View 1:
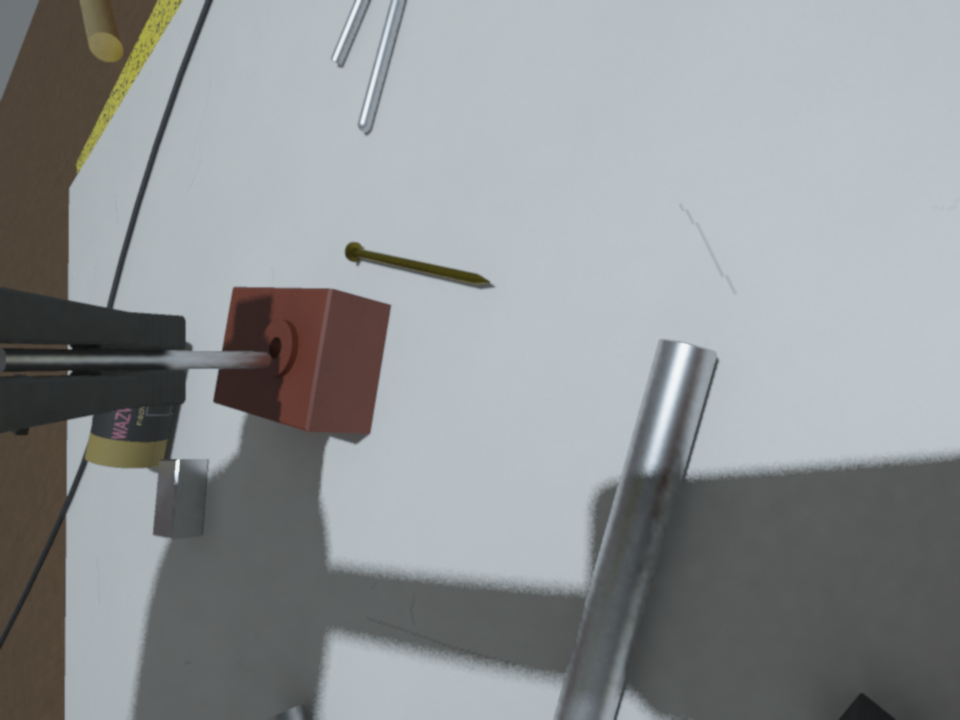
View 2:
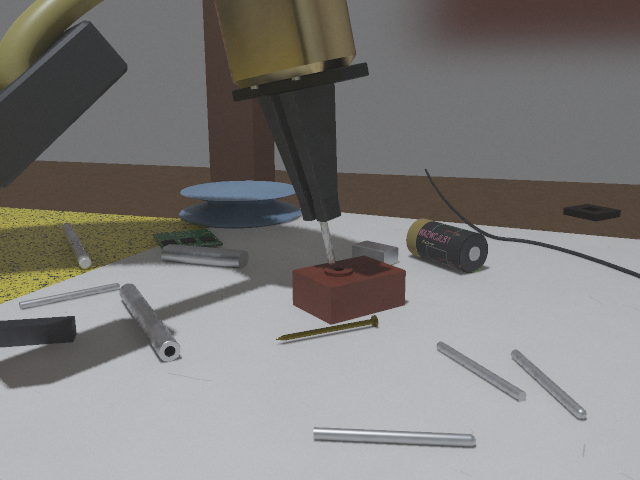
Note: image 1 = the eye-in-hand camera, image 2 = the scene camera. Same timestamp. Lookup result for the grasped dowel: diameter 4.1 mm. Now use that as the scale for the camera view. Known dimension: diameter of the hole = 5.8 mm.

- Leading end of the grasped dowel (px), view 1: (269, 360)
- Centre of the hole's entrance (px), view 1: (275, 347)
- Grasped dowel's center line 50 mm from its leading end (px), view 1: (32, 360)
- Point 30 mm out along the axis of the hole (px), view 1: (149, 327)
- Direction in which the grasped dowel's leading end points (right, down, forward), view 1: [0.50, 0.00, 0.87]
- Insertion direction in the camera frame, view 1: [0.62, 0.13, 0.78]
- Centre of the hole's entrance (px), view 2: (338, 269)
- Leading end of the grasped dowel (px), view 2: (332, 265)
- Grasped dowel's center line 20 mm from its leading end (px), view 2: (324, 228)
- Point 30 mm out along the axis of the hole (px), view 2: (338, 213)
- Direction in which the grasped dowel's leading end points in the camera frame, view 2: [0.20, 0.95, 0.24]
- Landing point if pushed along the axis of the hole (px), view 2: (332, 268)
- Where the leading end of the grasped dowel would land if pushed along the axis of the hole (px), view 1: (276, 360)

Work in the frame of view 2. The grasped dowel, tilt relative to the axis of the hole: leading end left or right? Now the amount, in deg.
Right, 11 deg

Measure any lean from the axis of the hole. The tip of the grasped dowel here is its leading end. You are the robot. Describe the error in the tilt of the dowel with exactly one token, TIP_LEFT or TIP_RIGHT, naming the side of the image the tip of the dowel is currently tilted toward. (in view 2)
TIP_RIGHT

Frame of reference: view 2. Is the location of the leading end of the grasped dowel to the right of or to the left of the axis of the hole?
Left

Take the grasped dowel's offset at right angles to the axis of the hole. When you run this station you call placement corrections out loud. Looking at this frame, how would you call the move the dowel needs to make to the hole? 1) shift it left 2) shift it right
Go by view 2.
2

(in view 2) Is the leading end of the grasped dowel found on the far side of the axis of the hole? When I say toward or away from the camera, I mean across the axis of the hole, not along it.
Yes

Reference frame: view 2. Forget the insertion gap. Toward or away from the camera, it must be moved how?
Toward the camera
